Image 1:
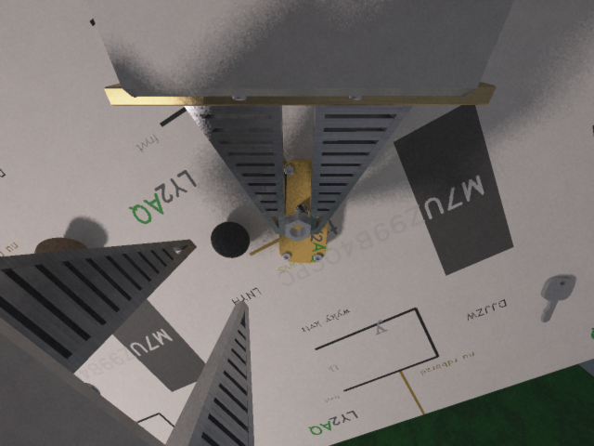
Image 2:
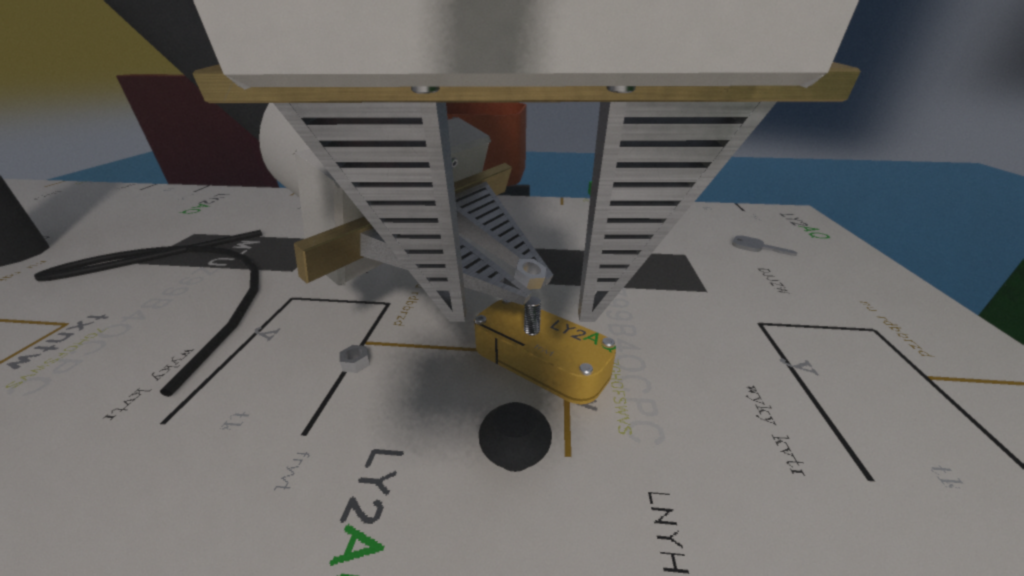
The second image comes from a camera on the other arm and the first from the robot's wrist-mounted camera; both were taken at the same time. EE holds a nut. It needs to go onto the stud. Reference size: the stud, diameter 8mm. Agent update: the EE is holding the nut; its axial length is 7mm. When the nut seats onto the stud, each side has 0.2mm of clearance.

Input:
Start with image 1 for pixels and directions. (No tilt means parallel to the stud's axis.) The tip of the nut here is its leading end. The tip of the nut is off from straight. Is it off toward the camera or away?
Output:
toward
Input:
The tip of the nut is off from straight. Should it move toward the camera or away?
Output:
away
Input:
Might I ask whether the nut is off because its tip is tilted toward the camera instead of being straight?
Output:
Yes
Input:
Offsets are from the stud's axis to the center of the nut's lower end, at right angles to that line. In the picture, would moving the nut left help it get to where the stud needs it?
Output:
No
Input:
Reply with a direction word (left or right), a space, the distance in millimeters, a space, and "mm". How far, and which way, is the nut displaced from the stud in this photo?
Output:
left 2.7 mm
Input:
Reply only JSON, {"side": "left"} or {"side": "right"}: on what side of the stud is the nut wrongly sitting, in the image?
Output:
{"side": "left"}
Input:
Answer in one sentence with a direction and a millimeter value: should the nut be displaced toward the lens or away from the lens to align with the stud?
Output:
It should be displaced 1.7 mm away from the lens.
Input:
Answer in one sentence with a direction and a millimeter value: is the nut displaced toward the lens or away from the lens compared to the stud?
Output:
It is displaced 1.7 mm toward the lens.
